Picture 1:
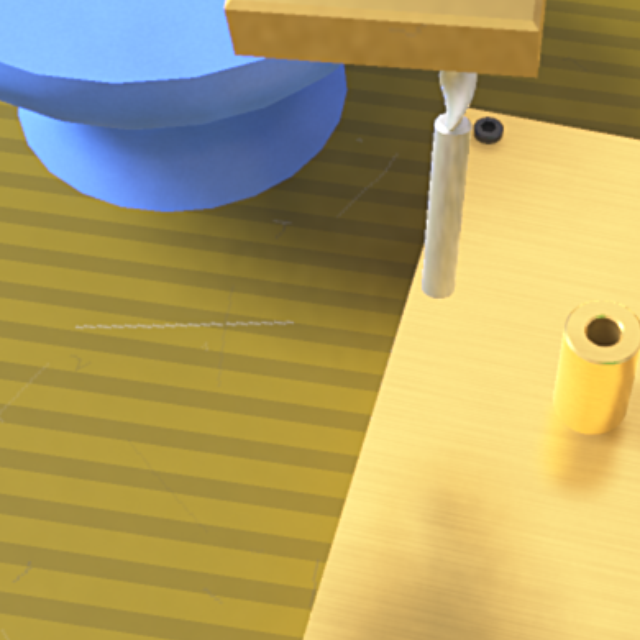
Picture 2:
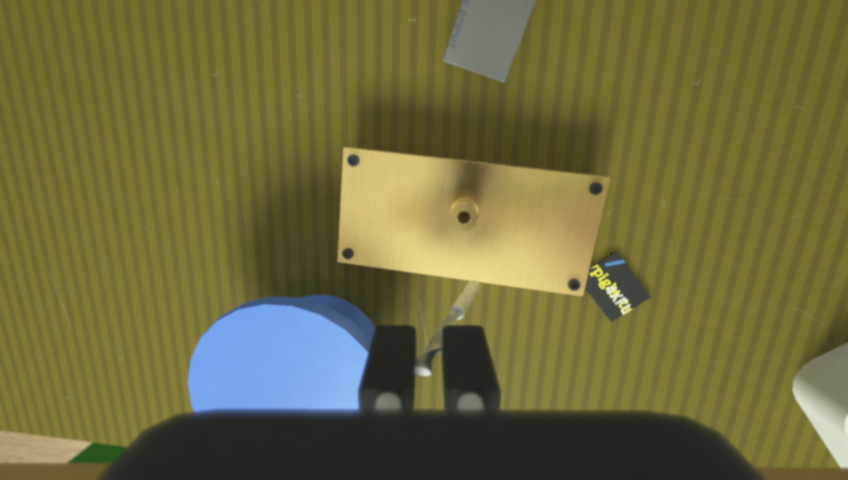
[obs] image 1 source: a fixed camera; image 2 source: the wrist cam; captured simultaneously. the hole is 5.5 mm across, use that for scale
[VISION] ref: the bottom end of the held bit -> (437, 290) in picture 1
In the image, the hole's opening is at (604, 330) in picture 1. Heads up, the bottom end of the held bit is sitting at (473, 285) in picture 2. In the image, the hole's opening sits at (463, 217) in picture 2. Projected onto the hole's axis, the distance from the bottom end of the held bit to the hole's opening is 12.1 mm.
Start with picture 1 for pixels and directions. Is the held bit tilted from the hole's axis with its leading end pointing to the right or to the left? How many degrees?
1° left
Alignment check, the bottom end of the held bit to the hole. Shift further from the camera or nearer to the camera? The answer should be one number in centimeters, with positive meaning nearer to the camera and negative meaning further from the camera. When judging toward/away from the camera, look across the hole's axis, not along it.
-0.5
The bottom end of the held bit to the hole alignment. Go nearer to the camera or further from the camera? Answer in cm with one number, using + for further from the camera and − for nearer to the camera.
0.5
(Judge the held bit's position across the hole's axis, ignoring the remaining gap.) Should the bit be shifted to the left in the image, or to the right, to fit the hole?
It should be shifted to the right.
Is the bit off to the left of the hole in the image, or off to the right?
It's off to the left.
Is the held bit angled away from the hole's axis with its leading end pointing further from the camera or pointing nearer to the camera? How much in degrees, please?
12° nearer
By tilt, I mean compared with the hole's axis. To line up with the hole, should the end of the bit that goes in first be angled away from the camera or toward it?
away
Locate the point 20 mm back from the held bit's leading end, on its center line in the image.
(448, 182)
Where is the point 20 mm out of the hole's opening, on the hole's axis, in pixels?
(619, 250)
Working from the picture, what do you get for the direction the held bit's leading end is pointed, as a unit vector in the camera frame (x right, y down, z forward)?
[-0.08, 0.72, 0.69]
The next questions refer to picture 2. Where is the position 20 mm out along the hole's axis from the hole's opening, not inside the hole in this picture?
(463, 226)
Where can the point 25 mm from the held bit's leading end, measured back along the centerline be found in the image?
(460, 307)
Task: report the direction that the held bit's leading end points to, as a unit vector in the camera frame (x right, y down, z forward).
[0.31, -0.21, 0.93]
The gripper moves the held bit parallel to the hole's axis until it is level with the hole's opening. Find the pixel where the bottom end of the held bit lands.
(473, 275)
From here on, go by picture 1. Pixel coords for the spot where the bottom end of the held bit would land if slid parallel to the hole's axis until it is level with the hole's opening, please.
(436, 337)
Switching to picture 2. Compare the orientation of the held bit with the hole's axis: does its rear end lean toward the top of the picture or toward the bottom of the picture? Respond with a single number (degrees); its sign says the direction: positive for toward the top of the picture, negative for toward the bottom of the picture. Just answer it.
2
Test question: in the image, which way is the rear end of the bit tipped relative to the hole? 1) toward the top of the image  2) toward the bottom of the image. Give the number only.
1
